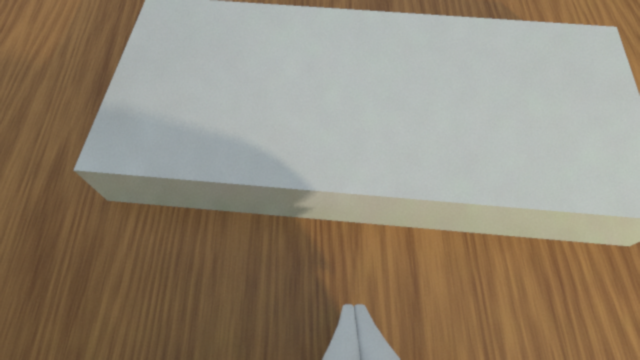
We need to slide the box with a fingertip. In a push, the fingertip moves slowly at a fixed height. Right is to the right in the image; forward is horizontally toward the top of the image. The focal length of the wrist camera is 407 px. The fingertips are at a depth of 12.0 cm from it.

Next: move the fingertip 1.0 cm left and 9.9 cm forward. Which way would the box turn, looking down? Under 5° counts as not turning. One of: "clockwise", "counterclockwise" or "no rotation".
clockwise
